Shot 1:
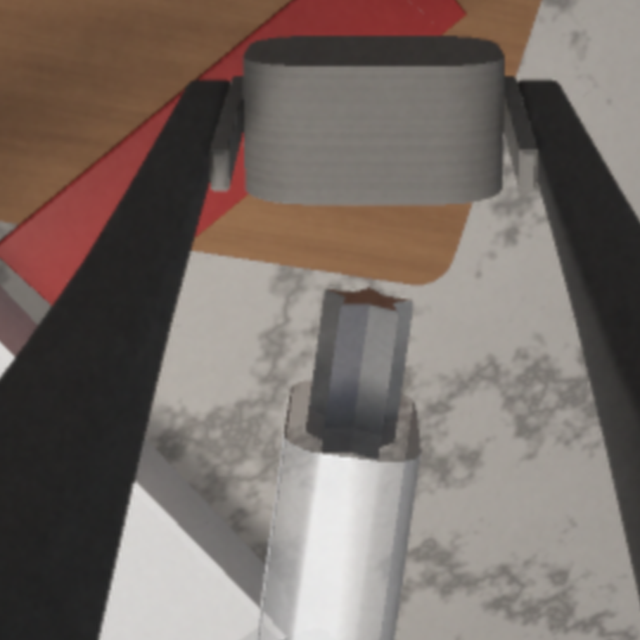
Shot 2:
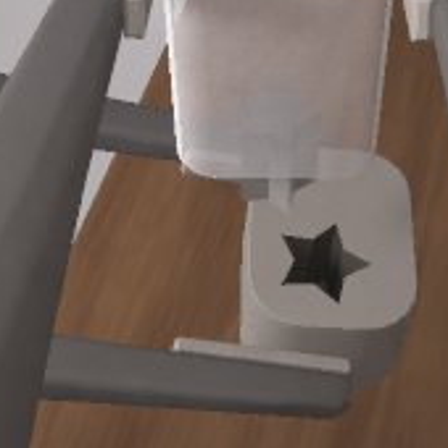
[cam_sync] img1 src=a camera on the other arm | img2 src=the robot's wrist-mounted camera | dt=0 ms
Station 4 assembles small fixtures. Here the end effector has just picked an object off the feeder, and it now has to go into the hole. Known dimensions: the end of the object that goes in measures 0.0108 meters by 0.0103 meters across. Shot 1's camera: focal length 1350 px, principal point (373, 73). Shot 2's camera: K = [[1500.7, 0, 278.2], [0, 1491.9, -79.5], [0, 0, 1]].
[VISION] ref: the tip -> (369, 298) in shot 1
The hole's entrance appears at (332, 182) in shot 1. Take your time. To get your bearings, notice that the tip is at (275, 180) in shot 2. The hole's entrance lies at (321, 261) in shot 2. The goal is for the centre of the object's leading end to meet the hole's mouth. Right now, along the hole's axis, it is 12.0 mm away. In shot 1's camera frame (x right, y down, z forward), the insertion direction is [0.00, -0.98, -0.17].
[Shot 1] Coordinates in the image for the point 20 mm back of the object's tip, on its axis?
(346, 462)
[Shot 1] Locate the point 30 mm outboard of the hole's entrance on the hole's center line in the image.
(334, 414)
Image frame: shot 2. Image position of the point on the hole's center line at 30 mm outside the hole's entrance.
(349, 126)
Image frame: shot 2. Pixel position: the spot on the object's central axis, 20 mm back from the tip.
(276, 102)
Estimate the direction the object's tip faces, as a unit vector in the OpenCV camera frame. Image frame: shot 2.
[-0.01, 0.63, 0.77]
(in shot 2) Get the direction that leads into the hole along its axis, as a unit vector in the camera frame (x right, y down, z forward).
[-0.10, 0.73, 0.68]
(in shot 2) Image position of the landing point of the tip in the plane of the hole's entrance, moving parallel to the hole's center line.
(267, 232)
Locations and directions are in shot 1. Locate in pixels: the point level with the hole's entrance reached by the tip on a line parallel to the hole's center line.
(369, 198)
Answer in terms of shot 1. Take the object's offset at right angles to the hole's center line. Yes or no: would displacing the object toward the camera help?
No
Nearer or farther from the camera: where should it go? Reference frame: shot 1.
farther
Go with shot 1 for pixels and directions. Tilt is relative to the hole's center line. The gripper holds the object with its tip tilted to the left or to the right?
The tip is tilted to the right.
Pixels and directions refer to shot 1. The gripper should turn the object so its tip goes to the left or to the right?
So the tip goes to the left.
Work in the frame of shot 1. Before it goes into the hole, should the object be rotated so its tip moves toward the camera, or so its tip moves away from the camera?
It should be rotated so its tip moves toward the camera.
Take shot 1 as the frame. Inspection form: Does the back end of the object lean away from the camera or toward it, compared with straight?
The back end leans 5° toward the camera.
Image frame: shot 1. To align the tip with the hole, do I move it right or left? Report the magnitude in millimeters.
4.3 mm left
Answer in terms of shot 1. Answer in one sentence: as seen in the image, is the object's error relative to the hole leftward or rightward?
Its error is rightward.
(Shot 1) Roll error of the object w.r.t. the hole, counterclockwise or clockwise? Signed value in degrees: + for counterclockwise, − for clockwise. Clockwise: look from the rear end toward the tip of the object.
0
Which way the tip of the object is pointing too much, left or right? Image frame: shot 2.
It points too much to the right.
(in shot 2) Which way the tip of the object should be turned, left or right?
It should be turned to the left.
